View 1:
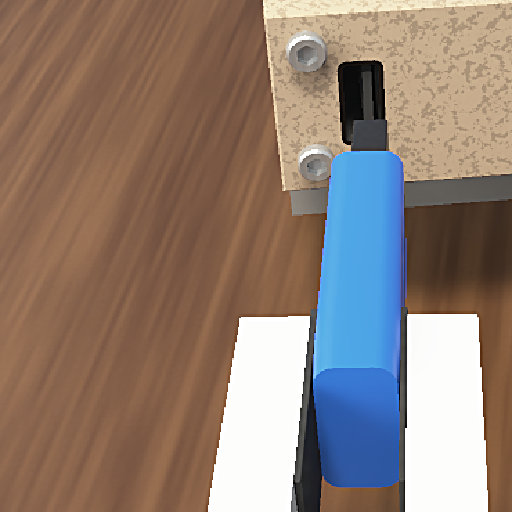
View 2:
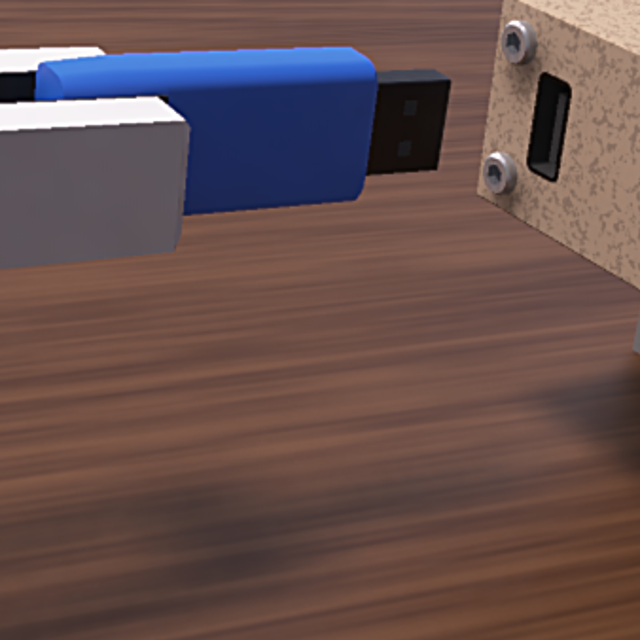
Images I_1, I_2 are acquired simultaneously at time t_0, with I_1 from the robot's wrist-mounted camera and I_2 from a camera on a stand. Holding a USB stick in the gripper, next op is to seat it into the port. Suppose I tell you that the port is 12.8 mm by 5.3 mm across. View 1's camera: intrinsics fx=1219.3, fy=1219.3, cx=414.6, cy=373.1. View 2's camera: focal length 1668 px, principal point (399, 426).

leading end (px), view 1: (372, 158)
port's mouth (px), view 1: (362, 103)
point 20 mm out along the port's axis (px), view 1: (372, 183)
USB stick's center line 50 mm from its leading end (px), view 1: (358, 421)
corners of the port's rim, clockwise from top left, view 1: (341, 66), (378, 63), (381, 139), (346, 141)
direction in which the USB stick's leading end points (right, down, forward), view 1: [0.00, -0.67, 0.74]
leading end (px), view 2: (436, 119)
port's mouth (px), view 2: (548, 127)
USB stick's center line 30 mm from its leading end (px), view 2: (221, 132)
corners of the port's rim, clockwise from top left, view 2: (543, 75), (569, 88), (554, 179), (529, 165)
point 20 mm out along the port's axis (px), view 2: (431, 148)
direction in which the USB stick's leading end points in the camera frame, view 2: [0.85, -0.14, 0.51]
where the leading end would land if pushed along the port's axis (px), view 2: (554, 100)
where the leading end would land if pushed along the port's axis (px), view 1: (362, 80)

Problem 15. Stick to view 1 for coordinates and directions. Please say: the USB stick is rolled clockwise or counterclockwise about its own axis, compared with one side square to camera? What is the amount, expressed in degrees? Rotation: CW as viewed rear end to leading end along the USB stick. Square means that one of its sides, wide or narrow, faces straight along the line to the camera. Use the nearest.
counterclockwise, 5 degrees

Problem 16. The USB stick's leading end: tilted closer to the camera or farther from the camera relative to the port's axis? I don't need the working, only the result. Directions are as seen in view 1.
farther

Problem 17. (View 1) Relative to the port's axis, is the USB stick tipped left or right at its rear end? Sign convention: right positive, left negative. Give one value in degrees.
-6

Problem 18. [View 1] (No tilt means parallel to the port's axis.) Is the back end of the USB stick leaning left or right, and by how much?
Left, 6°

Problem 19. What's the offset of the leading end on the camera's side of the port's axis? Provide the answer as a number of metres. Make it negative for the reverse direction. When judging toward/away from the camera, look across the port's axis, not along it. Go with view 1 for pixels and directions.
0.0038

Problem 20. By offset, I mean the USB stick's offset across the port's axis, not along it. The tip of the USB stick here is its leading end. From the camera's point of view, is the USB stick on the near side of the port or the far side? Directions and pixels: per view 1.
The near side.

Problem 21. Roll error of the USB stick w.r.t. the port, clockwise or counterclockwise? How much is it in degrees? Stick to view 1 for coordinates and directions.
0 degrees

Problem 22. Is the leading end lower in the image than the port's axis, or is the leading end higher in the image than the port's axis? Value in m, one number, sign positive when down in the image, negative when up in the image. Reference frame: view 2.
-0.0034

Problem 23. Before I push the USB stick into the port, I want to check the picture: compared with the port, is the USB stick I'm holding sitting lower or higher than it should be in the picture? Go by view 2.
higher

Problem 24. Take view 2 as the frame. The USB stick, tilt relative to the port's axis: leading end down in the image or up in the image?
down
